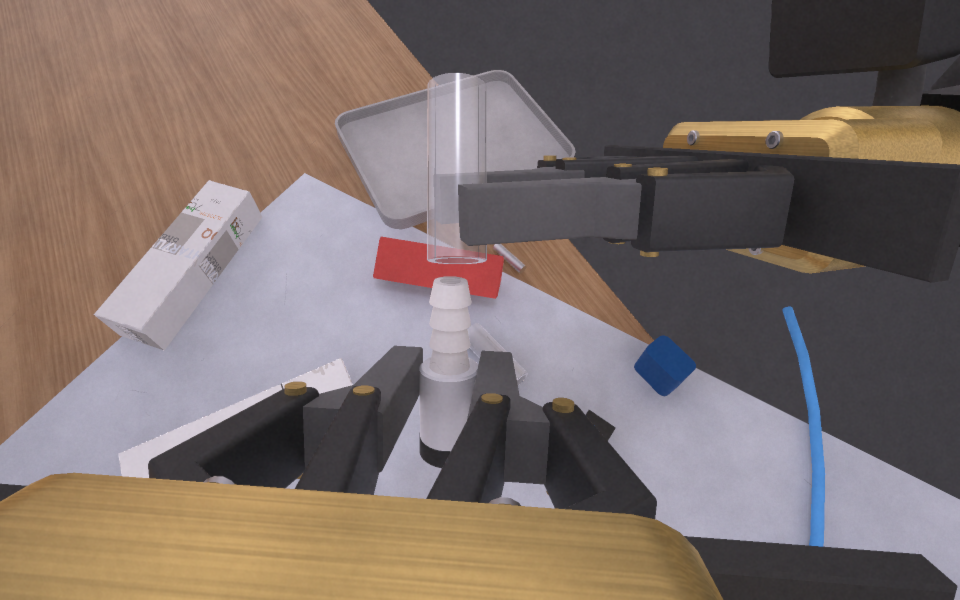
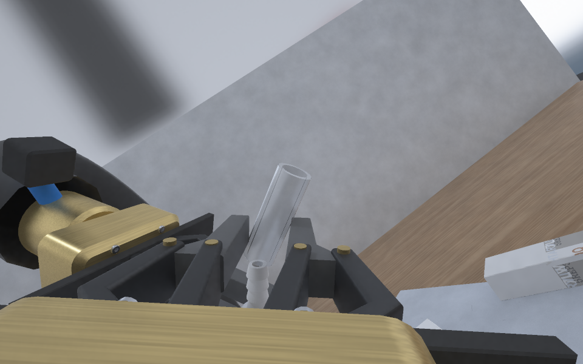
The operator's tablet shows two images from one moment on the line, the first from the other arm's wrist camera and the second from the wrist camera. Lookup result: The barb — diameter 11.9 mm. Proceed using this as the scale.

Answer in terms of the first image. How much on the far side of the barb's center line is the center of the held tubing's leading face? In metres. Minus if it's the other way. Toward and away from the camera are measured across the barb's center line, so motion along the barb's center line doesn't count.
0.0014
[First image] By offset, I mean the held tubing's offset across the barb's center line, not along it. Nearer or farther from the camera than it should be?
farther
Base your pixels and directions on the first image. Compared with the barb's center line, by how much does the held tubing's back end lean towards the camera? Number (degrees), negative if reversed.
-21
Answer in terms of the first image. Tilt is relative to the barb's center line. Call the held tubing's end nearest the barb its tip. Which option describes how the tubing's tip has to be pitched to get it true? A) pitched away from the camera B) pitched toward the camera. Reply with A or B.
A
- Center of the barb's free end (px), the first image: [450, 280]
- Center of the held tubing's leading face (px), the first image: [456, 260]
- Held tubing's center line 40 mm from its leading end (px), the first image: [456, 118]
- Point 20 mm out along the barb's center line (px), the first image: [451, 208]
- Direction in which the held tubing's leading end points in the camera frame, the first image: [0.00, 1.00, -0.04]
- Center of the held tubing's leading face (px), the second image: [258, 256]
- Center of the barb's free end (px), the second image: [257, 264]
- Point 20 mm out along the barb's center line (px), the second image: [257, 227]
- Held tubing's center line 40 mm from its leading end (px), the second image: [287, 187]
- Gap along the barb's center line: 0.0054 m
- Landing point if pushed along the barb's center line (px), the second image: [258, 266]
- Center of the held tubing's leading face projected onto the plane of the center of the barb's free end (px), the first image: [456, 279]
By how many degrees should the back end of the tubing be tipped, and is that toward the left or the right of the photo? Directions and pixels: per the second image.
20°, toward the left.
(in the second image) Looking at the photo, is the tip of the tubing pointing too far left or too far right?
It's pointing too far left.
